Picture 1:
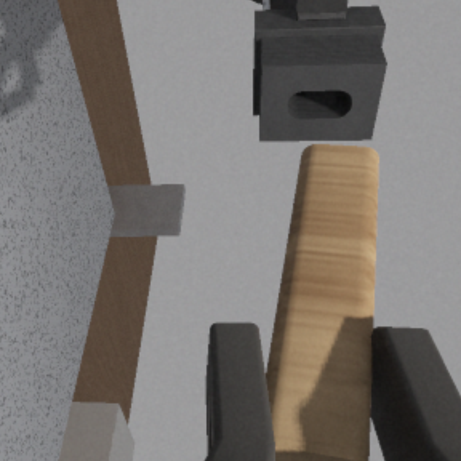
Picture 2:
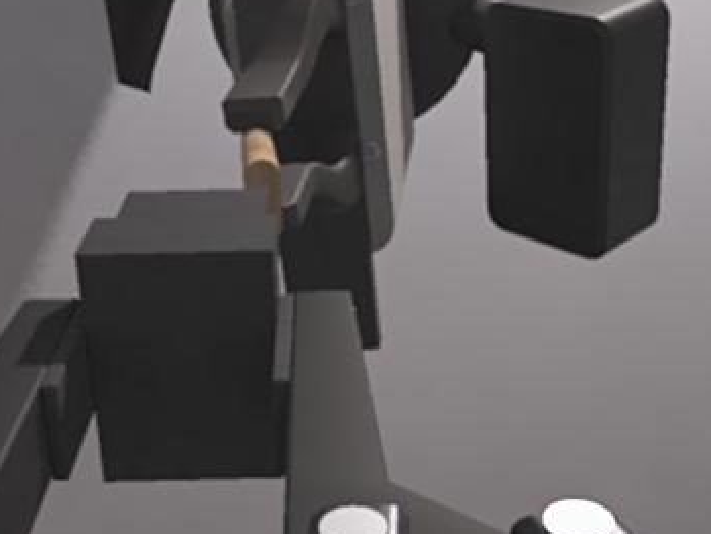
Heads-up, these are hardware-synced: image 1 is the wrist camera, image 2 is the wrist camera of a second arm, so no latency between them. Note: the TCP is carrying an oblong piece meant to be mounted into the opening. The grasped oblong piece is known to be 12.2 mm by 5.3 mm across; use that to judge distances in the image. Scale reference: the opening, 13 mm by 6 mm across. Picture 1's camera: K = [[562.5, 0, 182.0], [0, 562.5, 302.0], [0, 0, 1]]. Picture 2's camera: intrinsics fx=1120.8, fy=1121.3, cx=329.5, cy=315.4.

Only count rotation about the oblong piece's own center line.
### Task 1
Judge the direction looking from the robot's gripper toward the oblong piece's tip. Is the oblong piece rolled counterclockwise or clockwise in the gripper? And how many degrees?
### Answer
Counterclockwise, 7 degrees
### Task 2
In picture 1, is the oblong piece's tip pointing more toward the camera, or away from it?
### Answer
Away
